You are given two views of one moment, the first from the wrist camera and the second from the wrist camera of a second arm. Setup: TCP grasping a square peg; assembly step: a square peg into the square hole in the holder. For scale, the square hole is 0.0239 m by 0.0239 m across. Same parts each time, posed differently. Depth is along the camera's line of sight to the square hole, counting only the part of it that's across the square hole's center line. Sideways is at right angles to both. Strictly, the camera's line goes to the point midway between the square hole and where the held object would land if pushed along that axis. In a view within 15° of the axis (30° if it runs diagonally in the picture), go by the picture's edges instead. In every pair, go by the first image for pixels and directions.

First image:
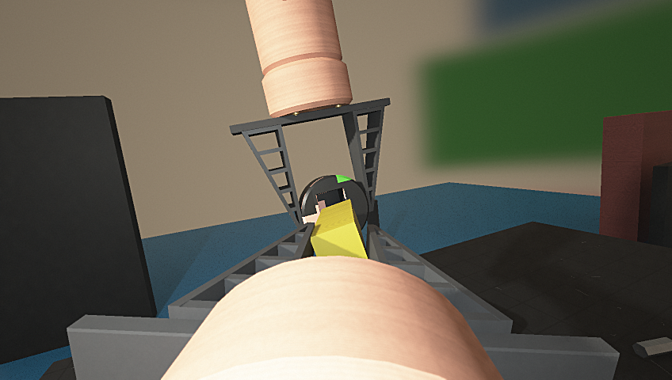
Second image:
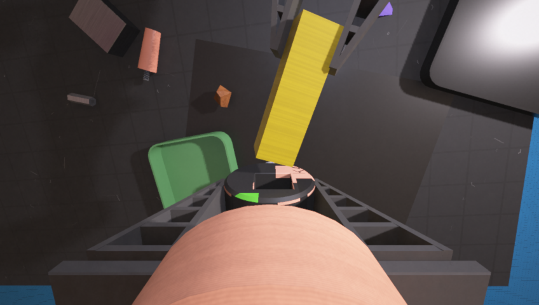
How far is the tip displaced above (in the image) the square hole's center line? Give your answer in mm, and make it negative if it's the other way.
-7.4

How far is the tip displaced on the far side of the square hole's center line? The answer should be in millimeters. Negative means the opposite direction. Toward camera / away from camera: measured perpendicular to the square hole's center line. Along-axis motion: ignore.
5.8

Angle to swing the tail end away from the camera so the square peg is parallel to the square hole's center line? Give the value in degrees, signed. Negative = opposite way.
15

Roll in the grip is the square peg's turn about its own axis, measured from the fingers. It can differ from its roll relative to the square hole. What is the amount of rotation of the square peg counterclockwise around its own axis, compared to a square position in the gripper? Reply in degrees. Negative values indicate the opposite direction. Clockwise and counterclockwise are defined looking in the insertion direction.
22

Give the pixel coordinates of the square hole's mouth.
(333, 205)

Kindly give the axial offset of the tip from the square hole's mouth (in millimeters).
13.2

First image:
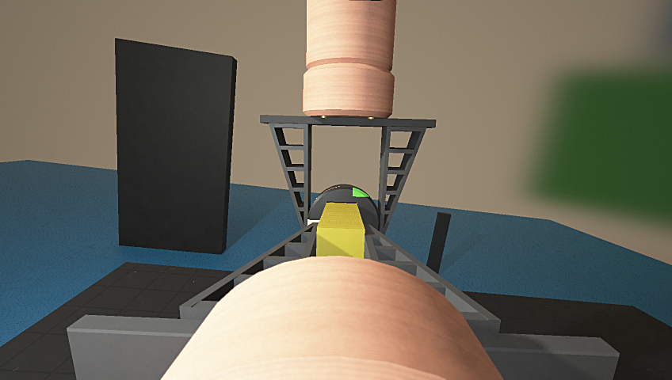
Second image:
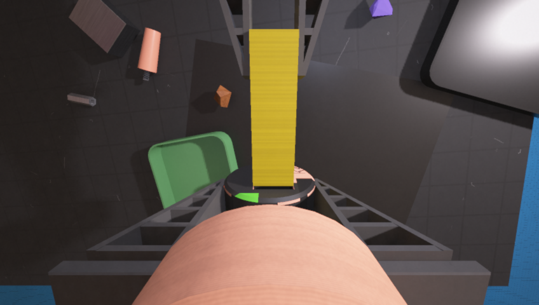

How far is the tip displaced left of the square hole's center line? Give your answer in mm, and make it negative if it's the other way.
0.0

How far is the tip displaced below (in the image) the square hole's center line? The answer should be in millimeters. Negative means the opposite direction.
0.0

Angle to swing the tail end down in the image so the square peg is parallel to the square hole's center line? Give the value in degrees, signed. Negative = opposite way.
0

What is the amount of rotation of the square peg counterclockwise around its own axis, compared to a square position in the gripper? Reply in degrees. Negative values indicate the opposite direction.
0

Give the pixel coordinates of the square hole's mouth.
(341, 217)

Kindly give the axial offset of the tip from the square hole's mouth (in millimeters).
2.0
